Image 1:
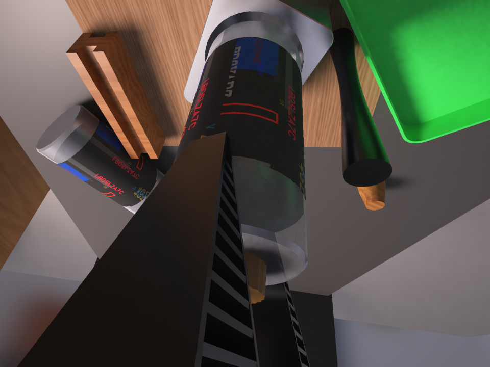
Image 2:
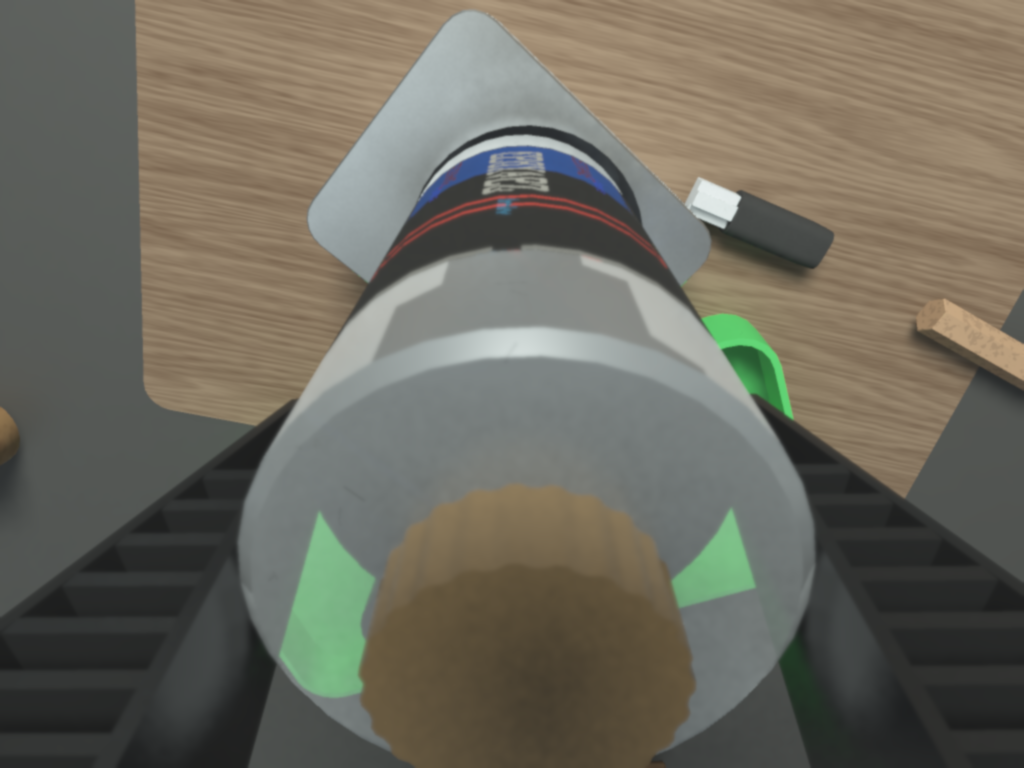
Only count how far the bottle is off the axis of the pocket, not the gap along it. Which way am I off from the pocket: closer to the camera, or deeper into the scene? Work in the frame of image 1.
Deeper into the scene.

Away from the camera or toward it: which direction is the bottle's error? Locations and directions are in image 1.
Away from the camera.
